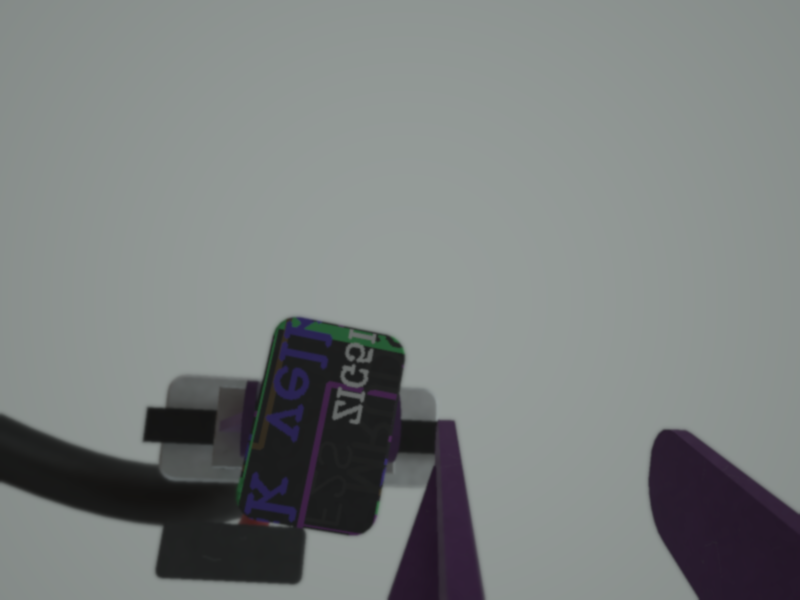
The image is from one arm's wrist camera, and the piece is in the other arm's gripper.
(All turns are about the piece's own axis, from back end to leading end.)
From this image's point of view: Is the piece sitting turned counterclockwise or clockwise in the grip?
clockwise
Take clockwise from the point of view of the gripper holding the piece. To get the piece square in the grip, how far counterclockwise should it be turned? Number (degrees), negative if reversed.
-7.7
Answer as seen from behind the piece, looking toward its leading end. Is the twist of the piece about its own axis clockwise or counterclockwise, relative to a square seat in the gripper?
counterclockwise
